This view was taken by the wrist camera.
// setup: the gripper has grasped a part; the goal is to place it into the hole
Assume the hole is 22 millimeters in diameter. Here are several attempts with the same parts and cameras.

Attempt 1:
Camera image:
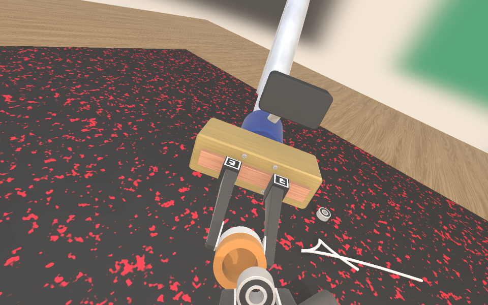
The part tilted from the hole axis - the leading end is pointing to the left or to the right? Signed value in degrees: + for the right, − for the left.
2.0
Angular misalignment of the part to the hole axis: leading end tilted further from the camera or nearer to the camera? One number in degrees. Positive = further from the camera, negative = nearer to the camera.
1.2
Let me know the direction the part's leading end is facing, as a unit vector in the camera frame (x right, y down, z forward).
[-0.02, 0.02, 1.00]

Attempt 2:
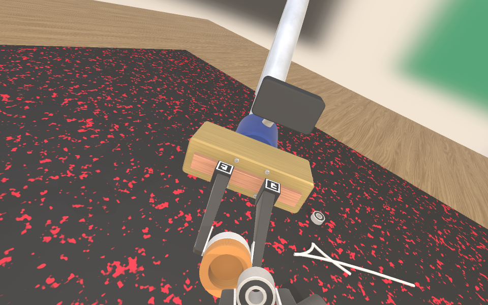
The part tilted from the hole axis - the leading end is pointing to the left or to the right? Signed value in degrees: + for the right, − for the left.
4.9
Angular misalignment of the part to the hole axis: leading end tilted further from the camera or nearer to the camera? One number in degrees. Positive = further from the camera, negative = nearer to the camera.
-0.1
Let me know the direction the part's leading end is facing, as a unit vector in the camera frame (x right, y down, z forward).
[0.03, -0.01, 1.00]
